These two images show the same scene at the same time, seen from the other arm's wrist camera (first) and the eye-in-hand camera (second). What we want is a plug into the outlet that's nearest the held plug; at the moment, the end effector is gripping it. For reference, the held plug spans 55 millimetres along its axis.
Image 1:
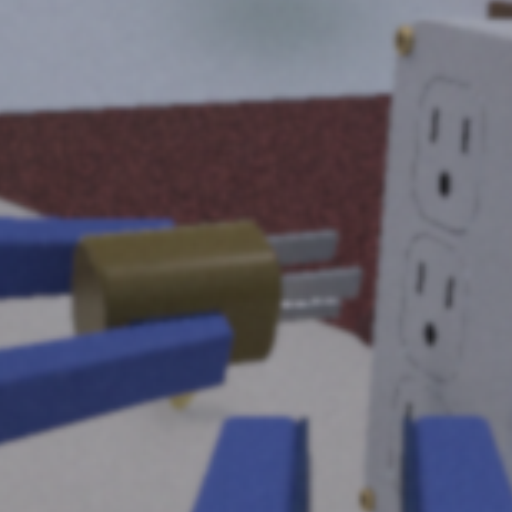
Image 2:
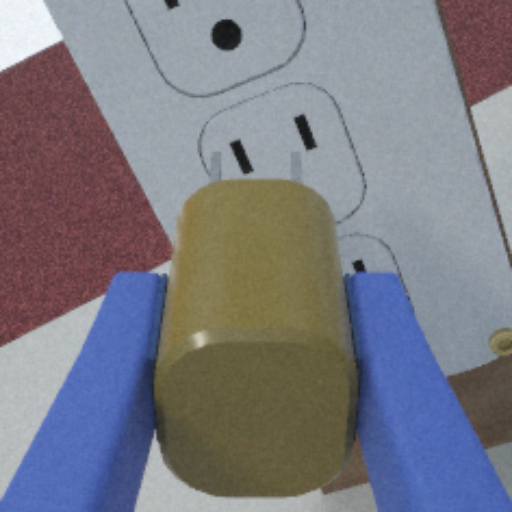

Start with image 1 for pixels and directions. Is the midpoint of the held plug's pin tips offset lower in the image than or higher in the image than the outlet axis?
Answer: higher
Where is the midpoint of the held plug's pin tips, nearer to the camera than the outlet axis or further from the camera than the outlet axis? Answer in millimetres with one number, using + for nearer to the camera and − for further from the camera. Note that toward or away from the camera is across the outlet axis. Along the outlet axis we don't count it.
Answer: -1.0
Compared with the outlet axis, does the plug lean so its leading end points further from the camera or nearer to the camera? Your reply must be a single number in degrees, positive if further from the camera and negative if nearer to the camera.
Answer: -1
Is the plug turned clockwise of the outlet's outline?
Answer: Yes.
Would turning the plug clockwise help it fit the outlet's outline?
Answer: No.
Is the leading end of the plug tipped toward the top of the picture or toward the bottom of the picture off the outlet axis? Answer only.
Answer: up
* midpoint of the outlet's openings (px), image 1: (432,308)
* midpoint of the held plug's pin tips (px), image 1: (342,283)
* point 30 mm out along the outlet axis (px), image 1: (307,317)
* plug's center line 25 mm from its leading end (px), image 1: (231,295)
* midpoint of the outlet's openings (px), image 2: (283,169)
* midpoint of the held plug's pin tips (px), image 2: (255,196)
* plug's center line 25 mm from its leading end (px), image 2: (255,281)
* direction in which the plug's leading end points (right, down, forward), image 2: [0.00, -0.62, 0.78]
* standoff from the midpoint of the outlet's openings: 20.9 mm
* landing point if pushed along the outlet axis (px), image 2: (257,146)
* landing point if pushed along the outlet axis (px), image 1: (429,278)
